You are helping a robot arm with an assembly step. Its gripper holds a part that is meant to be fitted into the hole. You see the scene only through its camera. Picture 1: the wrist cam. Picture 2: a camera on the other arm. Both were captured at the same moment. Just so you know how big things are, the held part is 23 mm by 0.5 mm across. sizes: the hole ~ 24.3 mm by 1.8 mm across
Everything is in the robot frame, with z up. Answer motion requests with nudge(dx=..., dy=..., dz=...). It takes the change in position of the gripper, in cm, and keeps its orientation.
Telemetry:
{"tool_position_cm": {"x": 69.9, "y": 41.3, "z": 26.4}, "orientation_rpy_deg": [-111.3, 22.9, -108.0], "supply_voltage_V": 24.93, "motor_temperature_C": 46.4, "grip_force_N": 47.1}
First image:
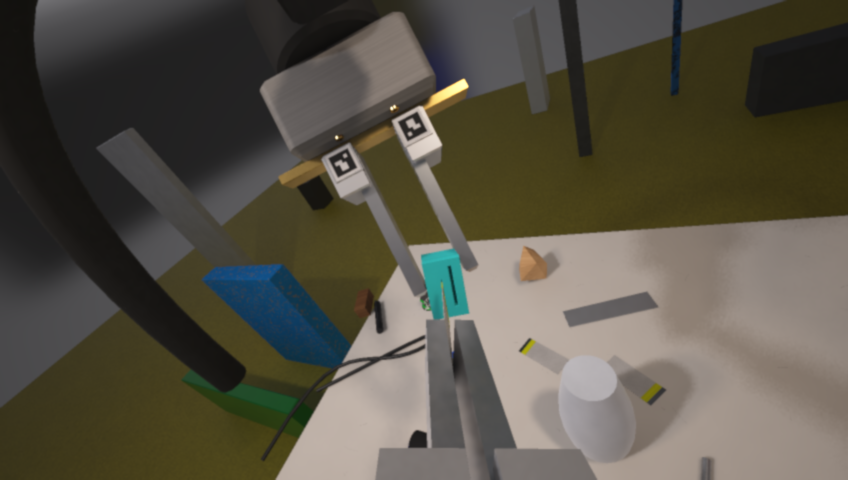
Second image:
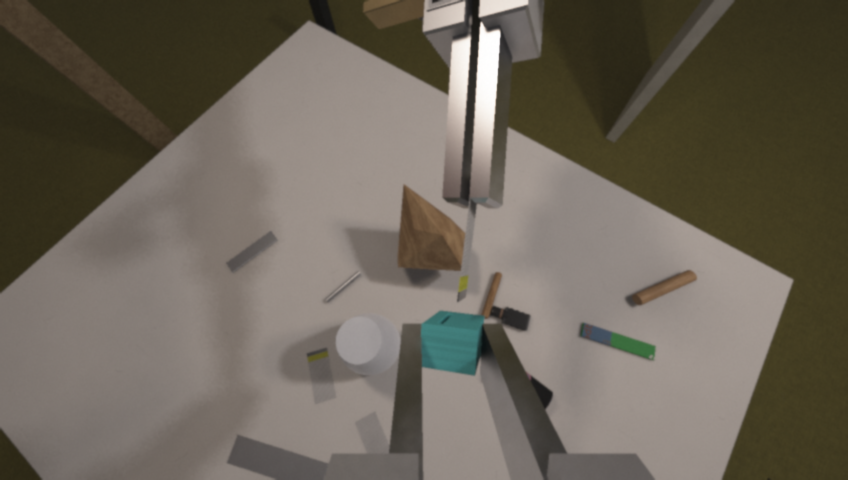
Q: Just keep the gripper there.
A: nudge(dx=0.0, dy=0.0, dz=0.0)
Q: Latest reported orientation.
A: [-111.3, 22.9, -108.0]
